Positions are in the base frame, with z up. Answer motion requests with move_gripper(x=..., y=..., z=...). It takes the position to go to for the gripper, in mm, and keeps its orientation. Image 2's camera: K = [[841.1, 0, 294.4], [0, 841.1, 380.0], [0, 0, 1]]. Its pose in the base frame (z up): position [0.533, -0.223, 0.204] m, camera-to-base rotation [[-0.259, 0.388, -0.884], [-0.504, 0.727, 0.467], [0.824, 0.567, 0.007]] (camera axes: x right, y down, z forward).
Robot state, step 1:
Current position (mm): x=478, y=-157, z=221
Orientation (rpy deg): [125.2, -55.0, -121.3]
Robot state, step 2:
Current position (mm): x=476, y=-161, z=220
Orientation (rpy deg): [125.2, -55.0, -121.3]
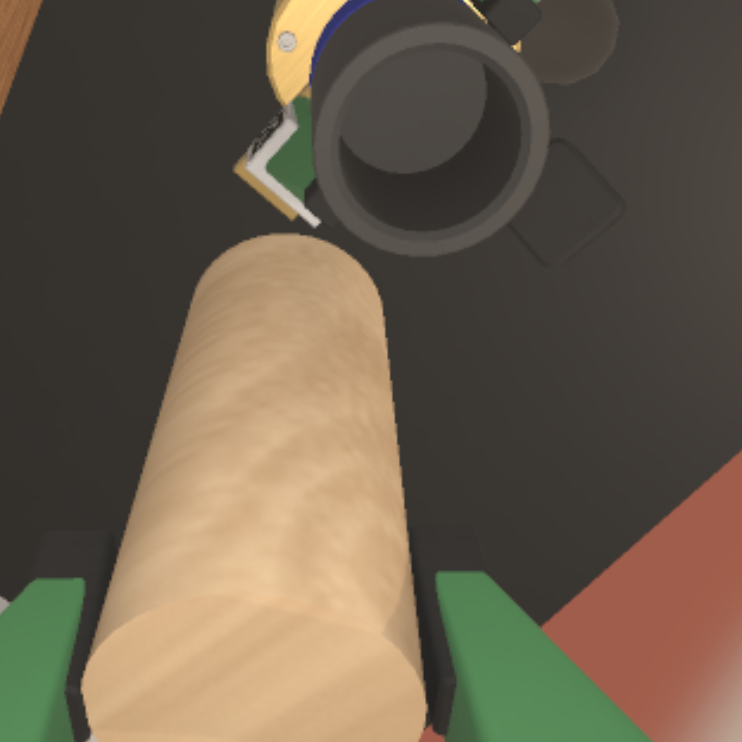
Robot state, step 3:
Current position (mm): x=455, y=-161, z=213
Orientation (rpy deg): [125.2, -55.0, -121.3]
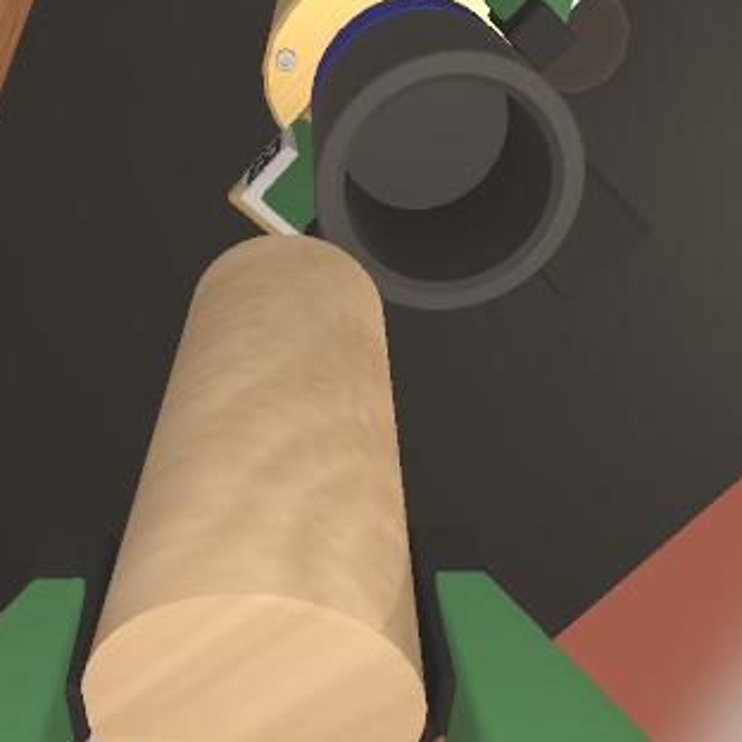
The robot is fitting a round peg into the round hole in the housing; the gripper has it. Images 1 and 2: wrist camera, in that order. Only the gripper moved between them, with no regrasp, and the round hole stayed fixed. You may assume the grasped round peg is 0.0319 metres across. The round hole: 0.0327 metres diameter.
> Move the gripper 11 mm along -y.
move_gripper(x=455, y=-172, z=213)

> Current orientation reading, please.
[125.2, -55.0, -121.3]

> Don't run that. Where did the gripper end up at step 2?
x=476, y=-161, z=220

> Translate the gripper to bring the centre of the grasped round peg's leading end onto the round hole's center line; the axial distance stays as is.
move_gripper(x=452, y=-192, z=224)
